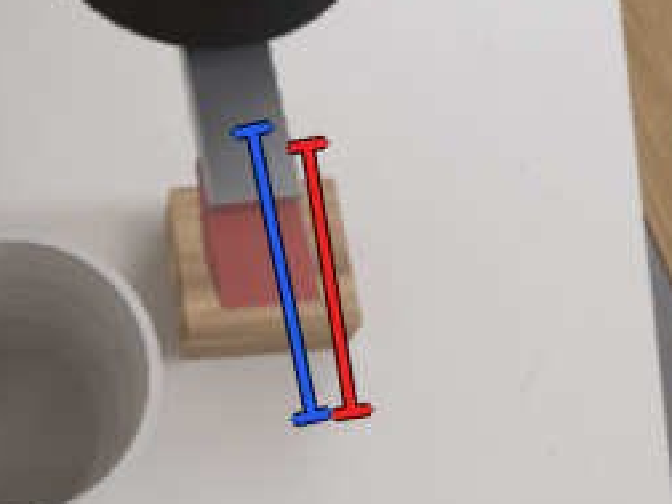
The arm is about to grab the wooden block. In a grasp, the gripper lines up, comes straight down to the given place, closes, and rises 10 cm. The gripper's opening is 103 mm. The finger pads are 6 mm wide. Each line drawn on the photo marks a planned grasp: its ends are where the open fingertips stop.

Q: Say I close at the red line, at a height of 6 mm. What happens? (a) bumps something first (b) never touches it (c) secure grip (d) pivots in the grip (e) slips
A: c
